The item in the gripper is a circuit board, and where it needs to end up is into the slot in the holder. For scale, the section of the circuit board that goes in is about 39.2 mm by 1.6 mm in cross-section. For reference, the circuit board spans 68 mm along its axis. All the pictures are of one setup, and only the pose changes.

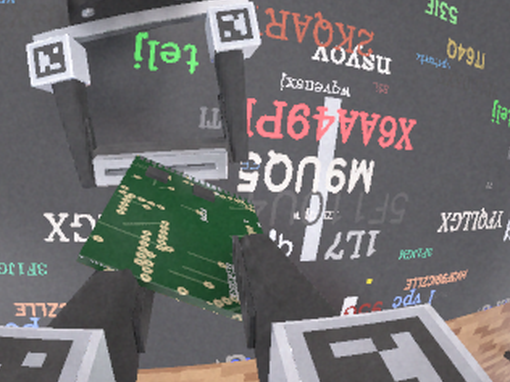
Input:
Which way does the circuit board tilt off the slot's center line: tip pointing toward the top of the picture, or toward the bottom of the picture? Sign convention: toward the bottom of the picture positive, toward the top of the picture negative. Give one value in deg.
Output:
-1

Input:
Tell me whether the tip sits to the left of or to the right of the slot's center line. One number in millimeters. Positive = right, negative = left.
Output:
11.7
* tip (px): (194, 179)
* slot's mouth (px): (159, 169)

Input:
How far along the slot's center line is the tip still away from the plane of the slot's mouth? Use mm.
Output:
Can't tell exactly from nearly end-on: probably 12 to 28 mm. A look from the side would settle it.

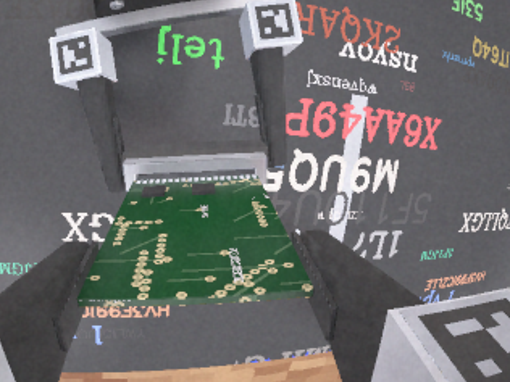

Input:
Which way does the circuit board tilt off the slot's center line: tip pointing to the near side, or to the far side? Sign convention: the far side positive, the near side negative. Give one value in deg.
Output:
0

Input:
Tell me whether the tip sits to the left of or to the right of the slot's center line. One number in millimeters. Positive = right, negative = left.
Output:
0.0
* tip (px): (195, 179)
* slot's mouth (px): (195, 174)
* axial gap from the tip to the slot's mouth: 5.7 mm

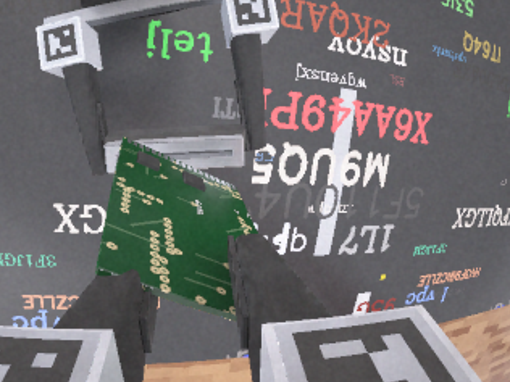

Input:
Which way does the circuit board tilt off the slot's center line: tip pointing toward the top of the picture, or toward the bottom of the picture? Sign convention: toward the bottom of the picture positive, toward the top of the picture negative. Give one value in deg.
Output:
-7

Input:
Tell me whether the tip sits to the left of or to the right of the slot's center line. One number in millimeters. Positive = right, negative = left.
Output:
2.6
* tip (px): (180, 164)
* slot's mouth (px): (174, 155)

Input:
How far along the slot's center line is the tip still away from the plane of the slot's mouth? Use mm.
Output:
Can't tell exactly from nearly end-on: probably 9 to 23 mm. A look from the side would settle it.

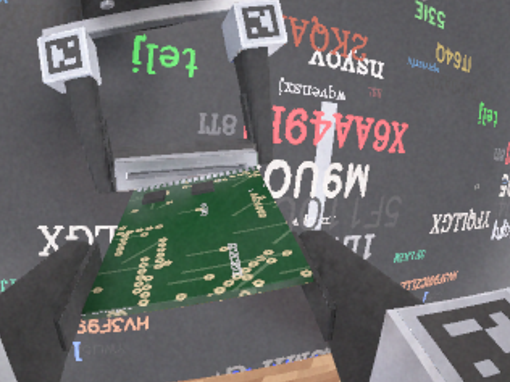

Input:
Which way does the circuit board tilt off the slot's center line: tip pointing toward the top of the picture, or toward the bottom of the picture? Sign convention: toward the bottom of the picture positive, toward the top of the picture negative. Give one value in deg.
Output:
-3

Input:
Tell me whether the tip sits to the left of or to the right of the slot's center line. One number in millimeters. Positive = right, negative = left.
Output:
1.9
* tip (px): (195, 179)
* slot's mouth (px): (187, 171)

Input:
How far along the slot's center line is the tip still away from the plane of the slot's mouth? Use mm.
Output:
Can't tell exactly from nearly end-on: probably 3 to 18 mm. A look from the side would settle it.

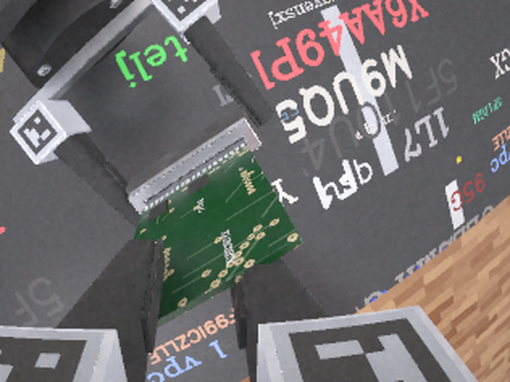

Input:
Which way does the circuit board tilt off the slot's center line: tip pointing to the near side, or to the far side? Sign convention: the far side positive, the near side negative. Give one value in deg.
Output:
0

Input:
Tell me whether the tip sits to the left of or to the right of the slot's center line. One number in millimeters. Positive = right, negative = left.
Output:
0.1
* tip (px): (193, 178)
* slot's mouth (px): (193, 172)
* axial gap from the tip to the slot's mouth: 5.4 mm

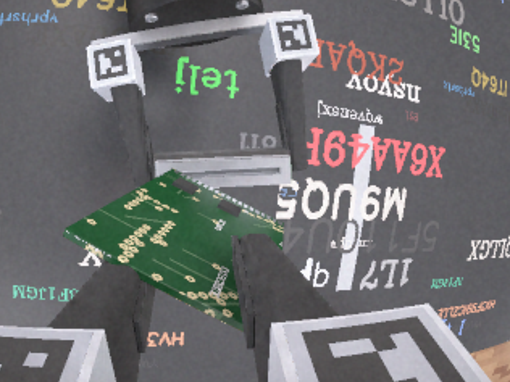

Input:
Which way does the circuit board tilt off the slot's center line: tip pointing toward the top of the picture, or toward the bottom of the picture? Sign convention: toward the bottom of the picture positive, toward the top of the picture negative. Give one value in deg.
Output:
-1

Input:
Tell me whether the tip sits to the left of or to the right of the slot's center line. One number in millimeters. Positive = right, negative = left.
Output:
0.2
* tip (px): (227, 197)
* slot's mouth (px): (224, 173)

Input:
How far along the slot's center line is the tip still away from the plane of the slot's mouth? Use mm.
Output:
Can't tell exactly from nearly end-on: probably 11 to 26 mm. A look from the side would settle it.

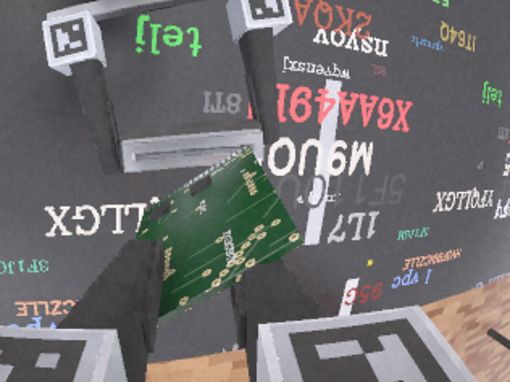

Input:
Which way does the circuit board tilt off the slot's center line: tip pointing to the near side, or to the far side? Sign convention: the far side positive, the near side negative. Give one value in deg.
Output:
2

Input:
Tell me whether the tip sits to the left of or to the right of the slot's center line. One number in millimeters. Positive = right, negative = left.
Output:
-2.4
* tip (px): (196, 179)
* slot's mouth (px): (194, 152)

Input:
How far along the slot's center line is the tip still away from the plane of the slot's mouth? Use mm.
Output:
Can't tell exactly from nearly end-on: probably 6 to 21 mm. A look from the side would settle it.

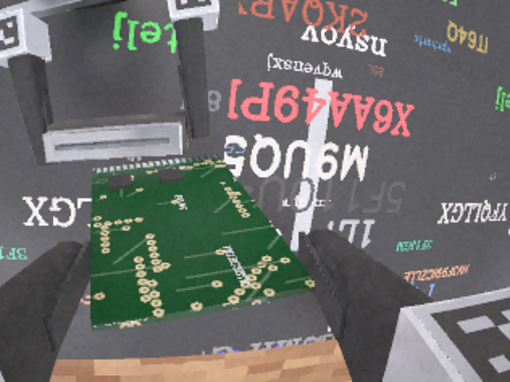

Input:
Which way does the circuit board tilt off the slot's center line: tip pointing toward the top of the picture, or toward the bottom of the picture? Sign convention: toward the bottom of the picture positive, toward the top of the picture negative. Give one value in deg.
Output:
-7

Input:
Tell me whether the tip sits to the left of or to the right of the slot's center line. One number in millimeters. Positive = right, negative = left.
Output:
16.2
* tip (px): (155, 163)
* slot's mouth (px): (109, 144)
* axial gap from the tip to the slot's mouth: 9.7 mm
